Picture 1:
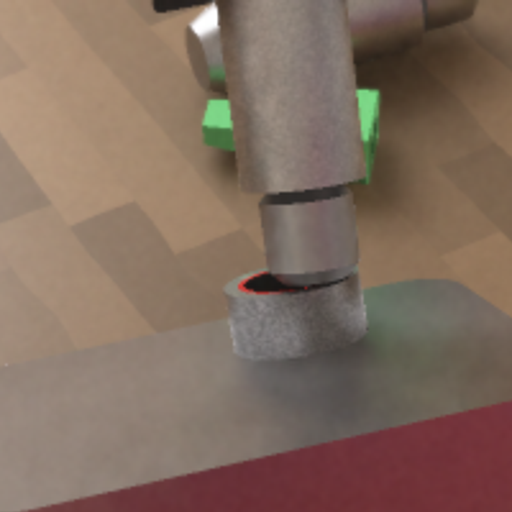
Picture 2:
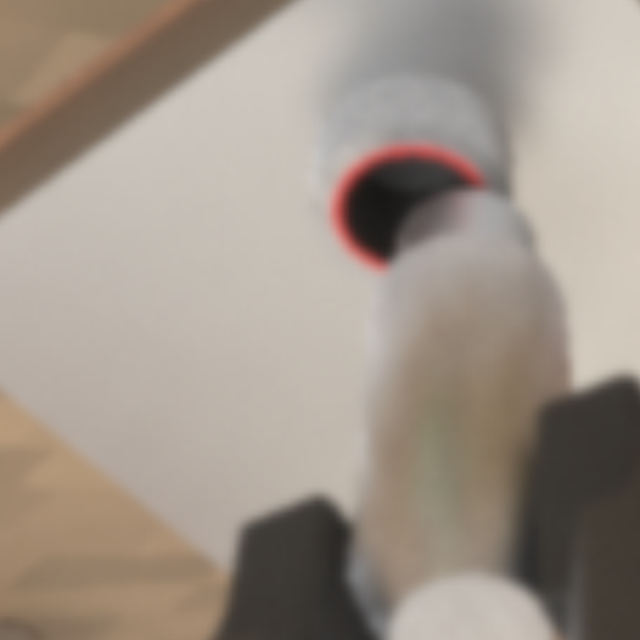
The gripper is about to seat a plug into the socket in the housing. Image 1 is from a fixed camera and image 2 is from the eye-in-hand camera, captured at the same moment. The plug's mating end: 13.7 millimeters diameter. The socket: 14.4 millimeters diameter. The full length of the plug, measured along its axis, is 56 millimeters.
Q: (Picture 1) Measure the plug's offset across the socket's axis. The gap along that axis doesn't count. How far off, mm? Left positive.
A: -3.6 mm
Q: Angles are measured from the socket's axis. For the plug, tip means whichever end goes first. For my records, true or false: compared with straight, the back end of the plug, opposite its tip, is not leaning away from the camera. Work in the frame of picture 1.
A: False
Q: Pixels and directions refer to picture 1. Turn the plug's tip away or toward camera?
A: away
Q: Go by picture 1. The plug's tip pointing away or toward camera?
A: toward
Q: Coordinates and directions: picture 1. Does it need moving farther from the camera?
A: Yes.
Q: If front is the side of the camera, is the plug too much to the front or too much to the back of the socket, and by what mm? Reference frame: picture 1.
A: Too much to the front, 5.1 mm.
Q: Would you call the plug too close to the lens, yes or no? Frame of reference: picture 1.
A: Yes
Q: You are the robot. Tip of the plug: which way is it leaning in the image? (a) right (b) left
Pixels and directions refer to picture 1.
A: b
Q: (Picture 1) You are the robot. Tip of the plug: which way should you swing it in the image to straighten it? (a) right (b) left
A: a
